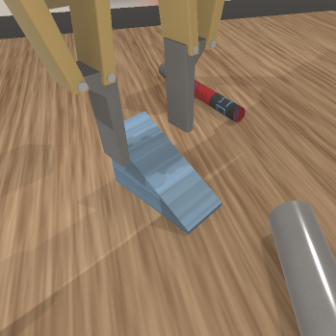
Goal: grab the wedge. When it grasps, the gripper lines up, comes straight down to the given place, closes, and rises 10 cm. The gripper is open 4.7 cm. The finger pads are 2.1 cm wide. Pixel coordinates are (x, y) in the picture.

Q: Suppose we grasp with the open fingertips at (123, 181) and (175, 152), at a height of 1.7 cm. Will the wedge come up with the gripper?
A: Yes
